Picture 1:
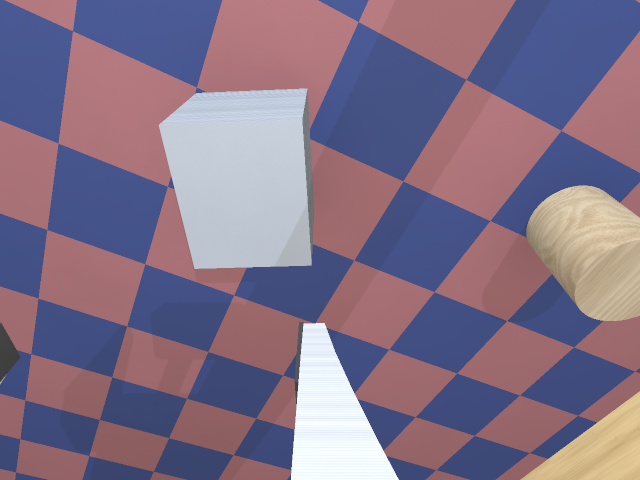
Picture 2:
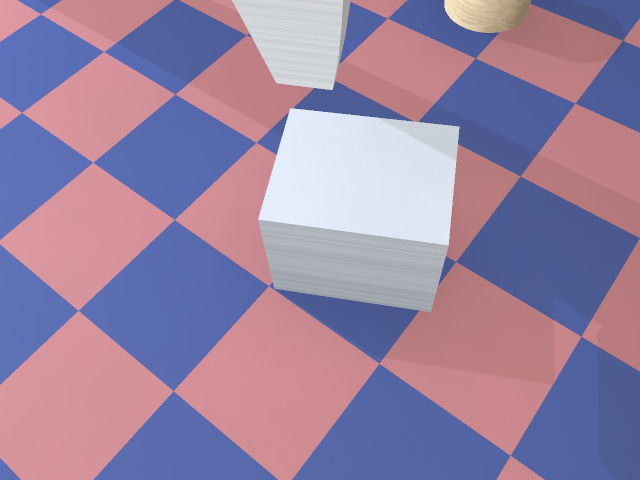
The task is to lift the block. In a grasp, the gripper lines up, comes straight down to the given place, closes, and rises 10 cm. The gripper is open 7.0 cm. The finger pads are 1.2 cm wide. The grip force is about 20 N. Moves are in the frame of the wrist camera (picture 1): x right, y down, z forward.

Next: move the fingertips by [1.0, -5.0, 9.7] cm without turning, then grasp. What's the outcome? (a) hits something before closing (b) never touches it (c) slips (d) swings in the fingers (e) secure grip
e
